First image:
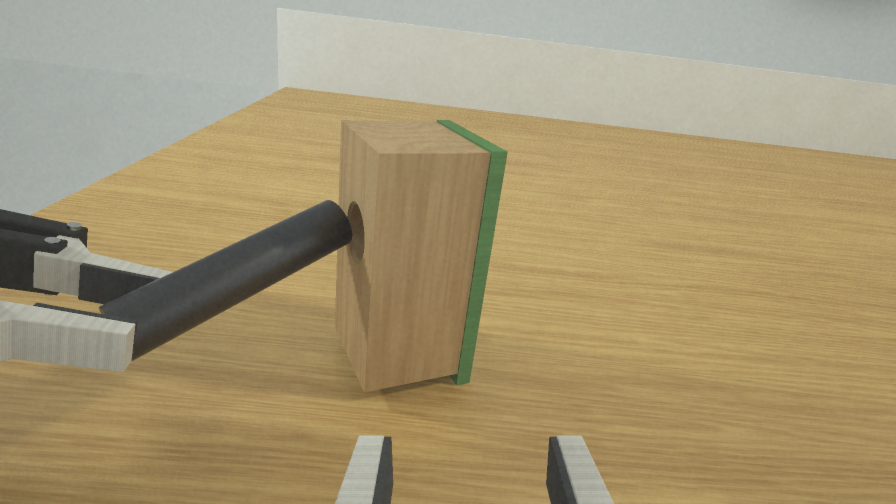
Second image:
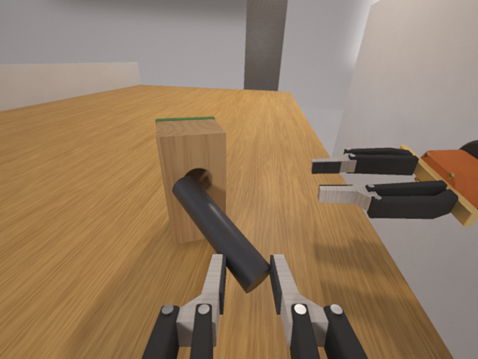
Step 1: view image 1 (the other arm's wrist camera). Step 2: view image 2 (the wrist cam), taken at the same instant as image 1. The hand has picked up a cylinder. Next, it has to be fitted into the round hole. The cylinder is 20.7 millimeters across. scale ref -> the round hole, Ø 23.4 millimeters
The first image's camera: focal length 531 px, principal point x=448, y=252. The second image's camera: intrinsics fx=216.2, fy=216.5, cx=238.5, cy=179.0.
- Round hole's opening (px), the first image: x=355, y=232
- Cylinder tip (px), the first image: x=336, y=222
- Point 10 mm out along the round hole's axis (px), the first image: x=331, y=234
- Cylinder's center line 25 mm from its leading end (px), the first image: x=286, y=247
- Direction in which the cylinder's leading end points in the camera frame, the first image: [0.68, -0.44, 0.58]
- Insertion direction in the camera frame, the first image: [0.90, -0.08, 0.43]
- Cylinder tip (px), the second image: x=184, y=186
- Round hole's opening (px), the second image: x=198, y=181
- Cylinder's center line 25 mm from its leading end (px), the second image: x=200, y=207
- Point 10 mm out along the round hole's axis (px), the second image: x=200, y=187
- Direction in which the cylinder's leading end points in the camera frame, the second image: [-0.62, -0.58, 0.53]
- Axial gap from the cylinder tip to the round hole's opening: 5 mm
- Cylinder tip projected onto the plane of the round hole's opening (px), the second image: x=183, y=183
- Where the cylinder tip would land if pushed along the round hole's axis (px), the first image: x=347, y=221
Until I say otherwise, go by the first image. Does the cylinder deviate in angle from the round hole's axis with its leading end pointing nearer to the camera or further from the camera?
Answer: Further
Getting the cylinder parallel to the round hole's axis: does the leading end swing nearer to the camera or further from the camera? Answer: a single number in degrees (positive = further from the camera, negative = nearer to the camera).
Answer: -15
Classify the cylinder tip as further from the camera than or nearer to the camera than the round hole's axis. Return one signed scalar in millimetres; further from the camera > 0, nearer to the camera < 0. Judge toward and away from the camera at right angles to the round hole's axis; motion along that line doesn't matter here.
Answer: 11
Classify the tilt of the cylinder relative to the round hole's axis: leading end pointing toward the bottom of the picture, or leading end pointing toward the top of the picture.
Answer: Up
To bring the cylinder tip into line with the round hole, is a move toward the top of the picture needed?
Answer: No
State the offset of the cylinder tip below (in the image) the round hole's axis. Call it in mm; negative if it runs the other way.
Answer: -5
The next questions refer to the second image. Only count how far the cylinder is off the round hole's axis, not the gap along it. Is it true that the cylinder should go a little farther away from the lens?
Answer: Yes
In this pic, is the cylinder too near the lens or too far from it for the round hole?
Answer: Too near
